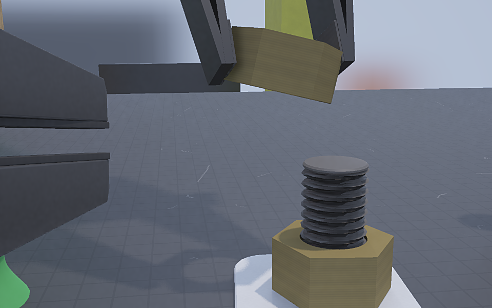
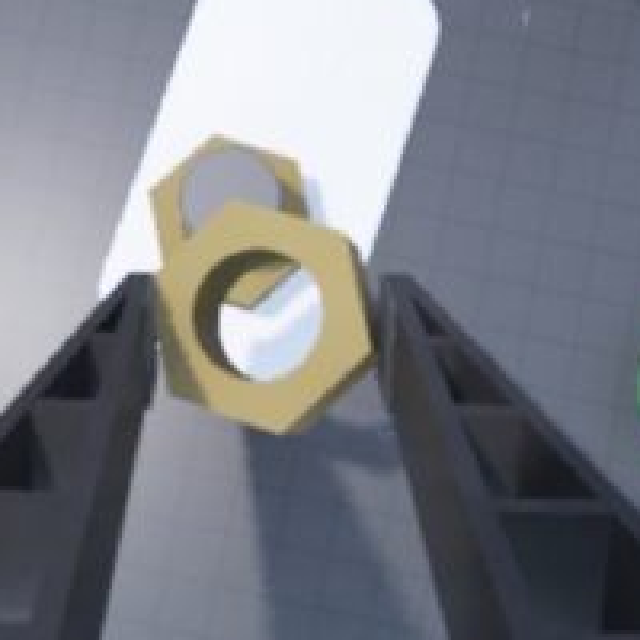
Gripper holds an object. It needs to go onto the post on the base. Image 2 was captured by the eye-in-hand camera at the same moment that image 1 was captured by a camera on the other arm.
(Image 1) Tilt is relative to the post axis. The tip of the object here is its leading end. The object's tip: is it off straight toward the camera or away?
Toward, by 6°.
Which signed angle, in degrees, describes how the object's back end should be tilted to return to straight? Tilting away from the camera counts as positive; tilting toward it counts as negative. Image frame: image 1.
-6°
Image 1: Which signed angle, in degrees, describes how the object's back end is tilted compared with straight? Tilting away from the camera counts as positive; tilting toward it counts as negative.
+6°
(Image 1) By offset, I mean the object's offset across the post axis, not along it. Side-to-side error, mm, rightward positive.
-18.6 mm
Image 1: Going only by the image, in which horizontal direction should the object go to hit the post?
Rightward
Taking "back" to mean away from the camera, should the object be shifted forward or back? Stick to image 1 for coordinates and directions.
forward
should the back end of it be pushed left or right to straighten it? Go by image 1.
left
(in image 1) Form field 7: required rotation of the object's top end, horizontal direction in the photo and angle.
Left, 13°
